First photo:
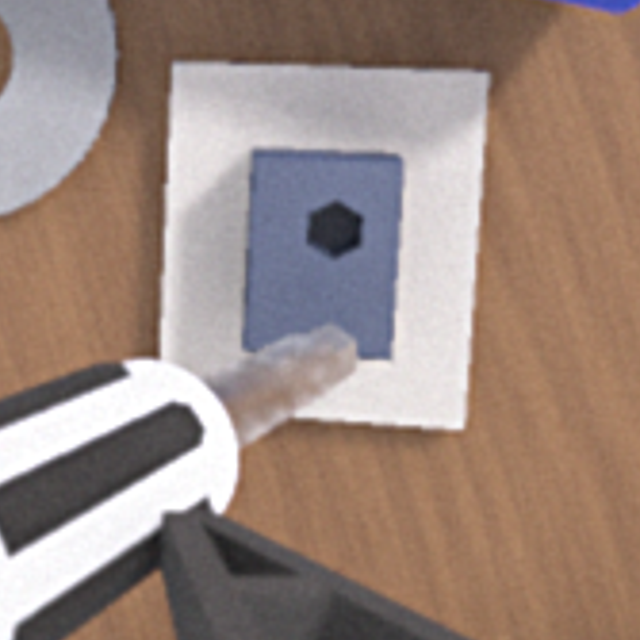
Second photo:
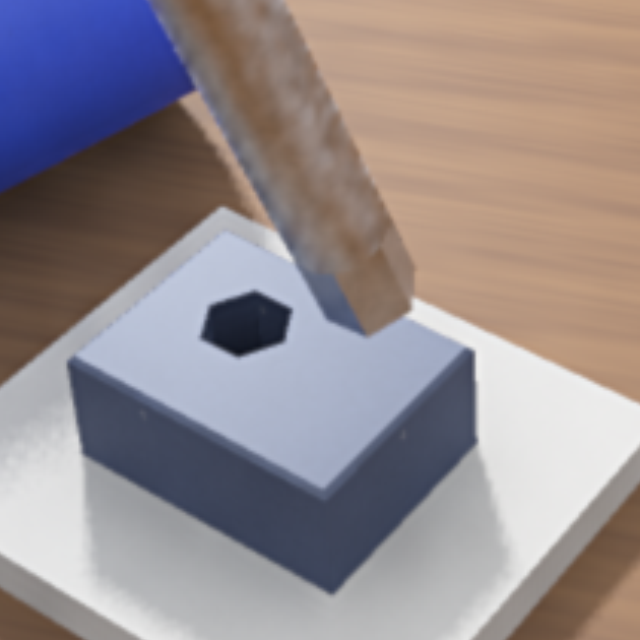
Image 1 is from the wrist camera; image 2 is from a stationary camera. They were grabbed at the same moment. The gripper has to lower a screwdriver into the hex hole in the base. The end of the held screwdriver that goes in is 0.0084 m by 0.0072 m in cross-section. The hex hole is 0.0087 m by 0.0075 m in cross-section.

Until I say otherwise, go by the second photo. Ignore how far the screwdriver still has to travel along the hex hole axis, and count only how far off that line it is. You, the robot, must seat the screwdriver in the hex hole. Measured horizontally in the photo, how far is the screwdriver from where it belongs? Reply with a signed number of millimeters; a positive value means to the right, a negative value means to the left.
+10.8 mm
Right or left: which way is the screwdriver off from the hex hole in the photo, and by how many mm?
Right, 10.8 mm
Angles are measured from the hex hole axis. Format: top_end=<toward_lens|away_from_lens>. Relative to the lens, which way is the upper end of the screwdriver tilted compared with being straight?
top_end=toward_lens
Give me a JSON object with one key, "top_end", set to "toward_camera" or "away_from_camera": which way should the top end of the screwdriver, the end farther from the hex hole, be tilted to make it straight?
{"top_end": "away_from_camera"}
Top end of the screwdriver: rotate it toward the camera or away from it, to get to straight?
Away
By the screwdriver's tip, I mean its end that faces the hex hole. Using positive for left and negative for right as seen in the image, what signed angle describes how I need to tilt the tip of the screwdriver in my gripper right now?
15°
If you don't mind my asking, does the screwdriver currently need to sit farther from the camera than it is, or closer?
farther
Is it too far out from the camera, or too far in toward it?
Too far in toward the camera, 10.5 mm.
